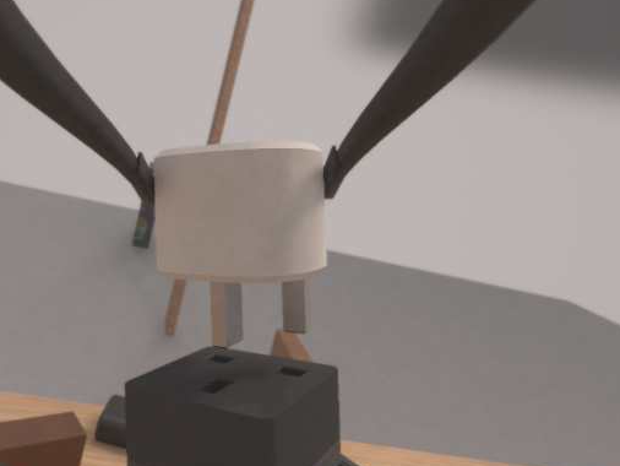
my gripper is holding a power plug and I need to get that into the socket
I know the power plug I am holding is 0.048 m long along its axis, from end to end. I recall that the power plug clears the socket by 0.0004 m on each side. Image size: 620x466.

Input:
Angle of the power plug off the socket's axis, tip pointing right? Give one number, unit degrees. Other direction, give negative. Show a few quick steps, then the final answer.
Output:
Tip at (242, 336)
30 mm back along its center line: (239, 218)
If it were straight, that would be at (239, 218)
The difference has a component of 0.0 px right
At about 3.92 px/mm, that's 0.0 / 3.92 = 0.0 mm
Its back end leans asin(0.0 / 30) = 0° that way
So: 0
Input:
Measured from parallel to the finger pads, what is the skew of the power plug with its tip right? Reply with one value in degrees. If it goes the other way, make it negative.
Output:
0
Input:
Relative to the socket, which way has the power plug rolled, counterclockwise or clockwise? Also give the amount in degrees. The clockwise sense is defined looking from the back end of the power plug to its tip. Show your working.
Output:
Across its tip, its midline runs from (196, 330) to (294, 342)
Matched to the socket, that would run from (198, 329) to (292, 343)
So it's rolled about 4° counterclockwise
So: Counterclockwise, 4 degrees
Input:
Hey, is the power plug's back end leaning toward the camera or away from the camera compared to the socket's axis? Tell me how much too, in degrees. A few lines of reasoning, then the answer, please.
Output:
If it were straight, the power plug would be seen about 75° from end-on
It's seen about 75° from end-on
Its back end leans 75 - 75 = 0°
So: 0 degrees
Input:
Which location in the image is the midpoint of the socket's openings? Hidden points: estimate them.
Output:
(233, 375)
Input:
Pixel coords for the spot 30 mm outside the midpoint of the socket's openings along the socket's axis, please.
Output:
(229, 255)
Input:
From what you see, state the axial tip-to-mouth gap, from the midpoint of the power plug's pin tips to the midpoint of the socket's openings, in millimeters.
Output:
9.3 mm
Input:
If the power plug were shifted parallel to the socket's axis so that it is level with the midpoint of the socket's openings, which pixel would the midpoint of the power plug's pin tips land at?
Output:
(244, 373)
